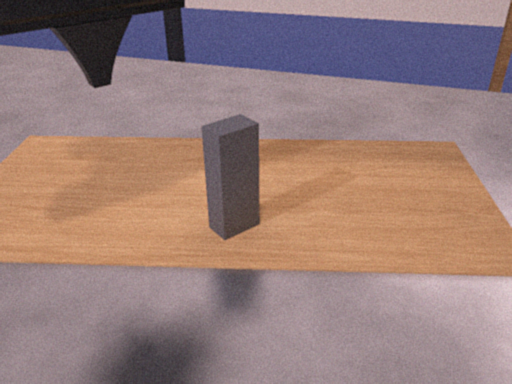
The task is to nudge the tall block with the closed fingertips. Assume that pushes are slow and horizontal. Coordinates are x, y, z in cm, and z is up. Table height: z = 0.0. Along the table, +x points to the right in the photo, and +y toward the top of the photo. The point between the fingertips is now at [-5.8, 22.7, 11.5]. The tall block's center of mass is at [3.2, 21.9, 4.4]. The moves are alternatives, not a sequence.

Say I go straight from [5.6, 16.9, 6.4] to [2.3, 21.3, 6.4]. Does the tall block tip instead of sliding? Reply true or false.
true

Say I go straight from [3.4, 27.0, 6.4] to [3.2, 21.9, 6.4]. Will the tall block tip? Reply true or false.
true

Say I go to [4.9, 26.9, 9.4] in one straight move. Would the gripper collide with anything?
No.

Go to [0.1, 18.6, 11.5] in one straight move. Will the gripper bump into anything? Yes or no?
No

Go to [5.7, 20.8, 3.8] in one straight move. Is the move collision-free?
No.

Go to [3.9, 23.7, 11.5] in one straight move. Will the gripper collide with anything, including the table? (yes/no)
no
